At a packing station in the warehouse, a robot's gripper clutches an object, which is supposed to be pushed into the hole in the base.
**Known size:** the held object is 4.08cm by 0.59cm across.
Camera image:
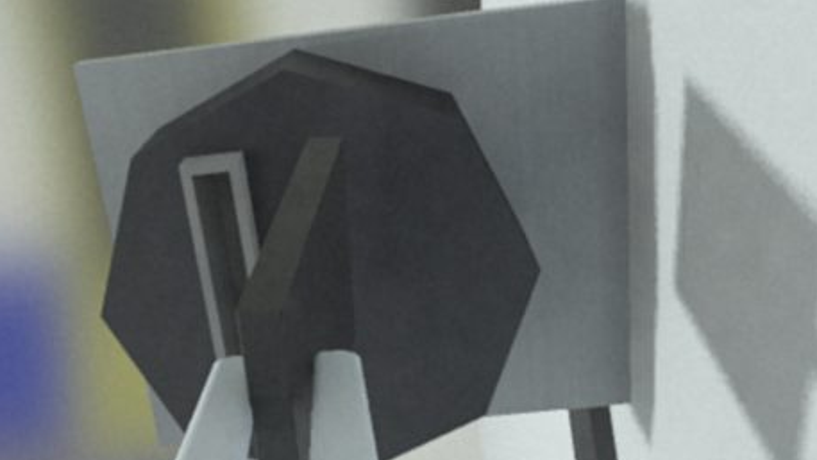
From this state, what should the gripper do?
Swing the object's rear end 3° right and 10° closer to the camera, pivoting on its leading end. Roll it 4° counterclockwise, as seen from its rear end. Move the object 18 mm left and 17 mm farther from the camera. Then push it straight in.
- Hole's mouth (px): (228, 274)
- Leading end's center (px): (333, 241)
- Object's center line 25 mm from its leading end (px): (312, 312)
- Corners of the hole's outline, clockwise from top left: (191, 175), (229, 170), (263, 366), (228, 369)
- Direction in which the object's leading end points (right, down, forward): [0.13, -0.52, 0.84]
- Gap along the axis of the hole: 13 mm
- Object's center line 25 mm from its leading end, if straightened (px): (327, 292)
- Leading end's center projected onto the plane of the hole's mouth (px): (335, 219)
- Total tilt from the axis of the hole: 11°
